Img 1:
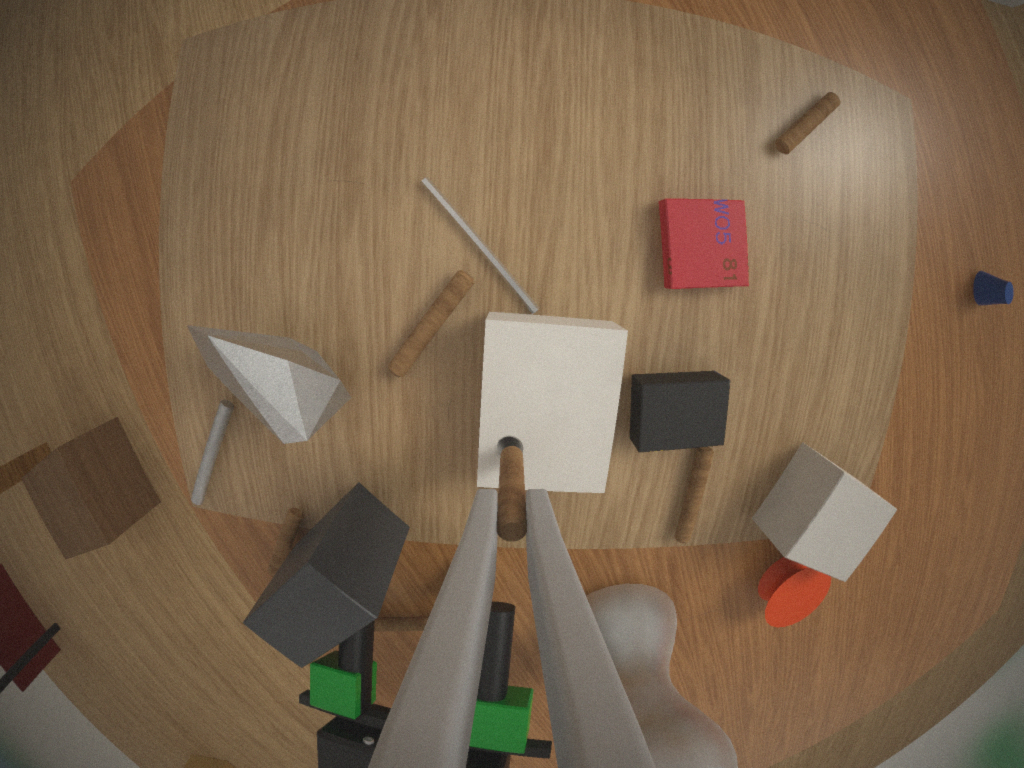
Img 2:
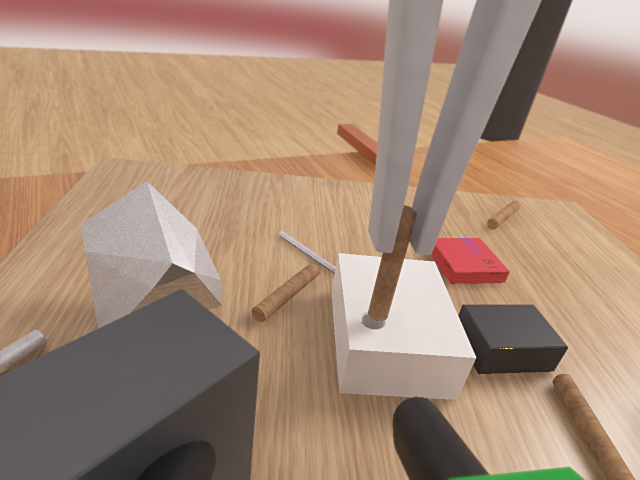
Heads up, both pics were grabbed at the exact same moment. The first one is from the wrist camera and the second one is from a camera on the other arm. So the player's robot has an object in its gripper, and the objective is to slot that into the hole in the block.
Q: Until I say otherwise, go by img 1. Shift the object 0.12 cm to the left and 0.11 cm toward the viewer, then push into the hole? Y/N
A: Yes. It's already straight, so go ahead.
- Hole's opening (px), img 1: (508, 448)
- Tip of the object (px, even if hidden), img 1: (511, 455)
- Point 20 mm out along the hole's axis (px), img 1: (508, 471)
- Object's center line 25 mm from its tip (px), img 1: (511, 485)
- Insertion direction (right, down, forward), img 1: [0.00, -0.25, 0.97]
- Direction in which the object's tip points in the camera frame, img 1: [0.00, -0.25, 0.97]
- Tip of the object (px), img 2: (377, 316)
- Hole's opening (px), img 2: (372, 320)
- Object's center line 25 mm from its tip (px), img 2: (389, 270)
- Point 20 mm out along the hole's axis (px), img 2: (382, 284)
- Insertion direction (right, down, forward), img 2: [-0.13, 0.84, 0.53]
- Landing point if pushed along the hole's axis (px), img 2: (375, 322)
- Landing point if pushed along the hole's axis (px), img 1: (511, 451)
